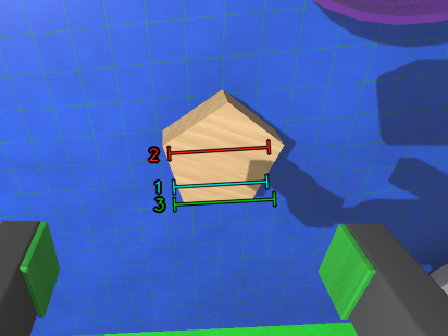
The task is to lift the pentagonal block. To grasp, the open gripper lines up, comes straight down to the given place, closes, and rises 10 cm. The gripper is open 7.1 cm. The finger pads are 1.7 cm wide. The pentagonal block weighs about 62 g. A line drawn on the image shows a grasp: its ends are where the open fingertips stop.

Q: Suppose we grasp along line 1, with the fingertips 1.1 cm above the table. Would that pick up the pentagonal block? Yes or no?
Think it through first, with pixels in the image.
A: Open fingertips: (173, 187) and (267, 181)
Way in: clear.
The fingers overlap it by 1.3 cm from their tips.
Width at the pads: 5.9 cm
Once gripped, the pads press on it about 20° from head-on.
Weight: about 62 g
Center of mass: (219, 154), 2.9 cm horizontally from the middle of where it's gripped
The pads can hold that.
Answer: Yes
